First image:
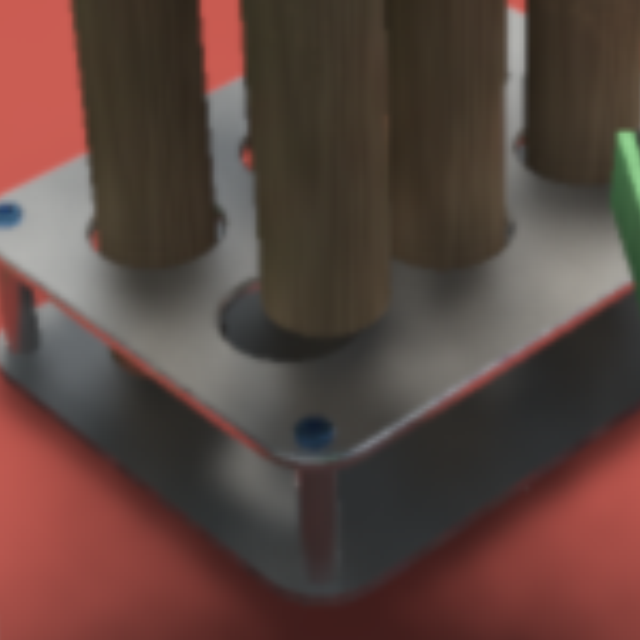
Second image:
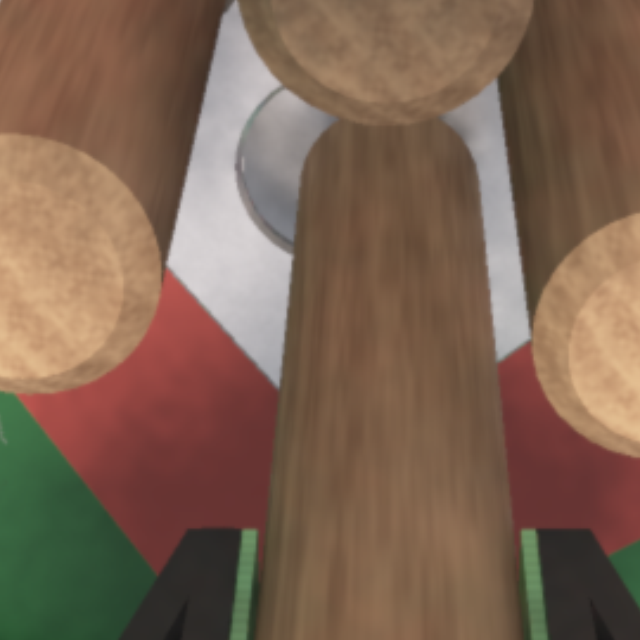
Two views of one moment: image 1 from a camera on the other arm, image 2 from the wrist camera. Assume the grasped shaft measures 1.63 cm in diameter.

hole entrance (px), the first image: (290, 315)
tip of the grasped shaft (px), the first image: (326, 308)
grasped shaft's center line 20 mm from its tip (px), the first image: (320, 176)
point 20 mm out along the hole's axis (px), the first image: (282, 184)
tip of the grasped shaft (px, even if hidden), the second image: (389, 183)
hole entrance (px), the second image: (339, 170)
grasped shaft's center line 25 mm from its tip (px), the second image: (389, 294)
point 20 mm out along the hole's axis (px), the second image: (334, 255)
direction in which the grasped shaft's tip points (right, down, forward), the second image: [0.00, -0.50, 0.87]
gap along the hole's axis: 1.3 mm
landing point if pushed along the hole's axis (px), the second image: (389, 178)
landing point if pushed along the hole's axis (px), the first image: (327, 316)
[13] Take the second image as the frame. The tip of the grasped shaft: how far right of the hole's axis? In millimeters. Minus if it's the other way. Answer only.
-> 4.6
